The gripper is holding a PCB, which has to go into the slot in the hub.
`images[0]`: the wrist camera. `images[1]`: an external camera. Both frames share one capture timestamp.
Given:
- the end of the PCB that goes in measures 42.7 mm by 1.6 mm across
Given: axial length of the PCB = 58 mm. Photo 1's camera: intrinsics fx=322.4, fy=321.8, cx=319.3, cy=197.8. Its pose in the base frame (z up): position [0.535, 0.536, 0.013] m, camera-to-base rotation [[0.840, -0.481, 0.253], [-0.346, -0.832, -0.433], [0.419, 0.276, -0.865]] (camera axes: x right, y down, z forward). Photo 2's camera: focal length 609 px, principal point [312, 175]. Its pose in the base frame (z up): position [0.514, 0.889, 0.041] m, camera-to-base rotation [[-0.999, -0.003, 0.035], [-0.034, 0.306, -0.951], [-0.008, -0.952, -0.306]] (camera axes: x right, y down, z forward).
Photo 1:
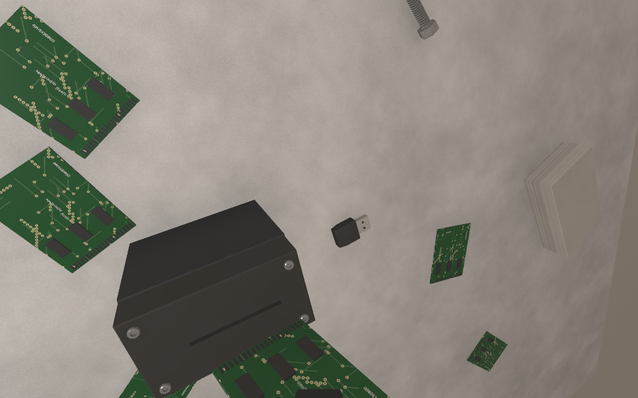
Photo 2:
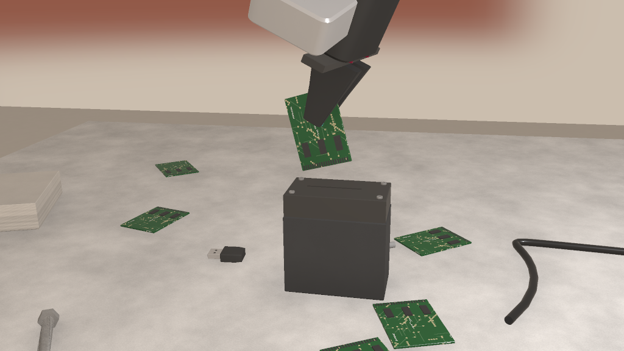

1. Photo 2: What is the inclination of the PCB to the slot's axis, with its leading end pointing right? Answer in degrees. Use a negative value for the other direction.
14
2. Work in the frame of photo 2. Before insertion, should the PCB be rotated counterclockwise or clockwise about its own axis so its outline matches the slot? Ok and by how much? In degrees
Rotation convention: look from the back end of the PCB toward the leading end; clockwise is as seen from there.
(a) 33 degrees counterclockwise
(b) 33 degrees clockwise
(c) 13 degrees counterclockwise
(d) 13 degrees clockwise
c
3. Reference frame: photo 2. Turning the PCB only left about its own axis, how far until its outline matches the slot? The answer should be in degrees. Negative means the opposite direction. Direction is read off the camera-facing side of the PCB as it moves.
-13
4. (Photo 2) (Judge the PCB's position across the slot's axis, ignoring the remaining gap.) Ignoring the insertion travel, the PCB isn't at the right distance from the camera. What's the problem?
It's too far from the camera.
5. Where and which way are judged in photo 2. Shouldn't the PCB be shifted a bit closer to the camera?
Yes
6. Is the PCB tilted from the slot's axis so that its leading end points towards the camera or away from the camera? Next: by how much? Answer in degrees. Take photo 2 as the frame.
11 degrees towards
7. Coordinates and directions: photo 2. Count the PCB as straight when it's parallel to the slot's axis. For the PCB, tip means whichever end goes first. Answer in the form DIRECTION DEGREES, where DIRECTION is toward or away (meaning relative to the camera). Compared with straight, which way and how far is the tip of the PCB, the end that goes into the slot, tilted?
toward 11
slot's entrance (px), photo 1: [237, 322]
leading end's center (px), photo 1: [260, 343]
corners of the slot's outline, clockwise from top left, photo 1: [188, 343], [281, 299], [282, 303], [190, 346]
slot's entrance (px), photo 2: [334, 187]
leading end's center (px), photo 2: [326, 166]
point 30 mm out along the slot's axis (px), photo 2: [334, 150]
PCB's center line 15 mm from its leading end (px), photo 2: [322, 147]
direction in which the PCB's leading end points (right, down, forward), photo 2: [0.25, 0.96, 0.10]
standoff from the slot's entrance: 16.6 mm
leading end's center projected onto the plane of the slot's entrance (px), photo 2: [326, 186]
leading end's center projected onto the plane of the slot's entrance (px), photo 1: [251, 319]
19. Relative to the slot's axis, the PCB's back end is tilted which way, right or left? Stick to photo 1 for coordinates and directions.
right
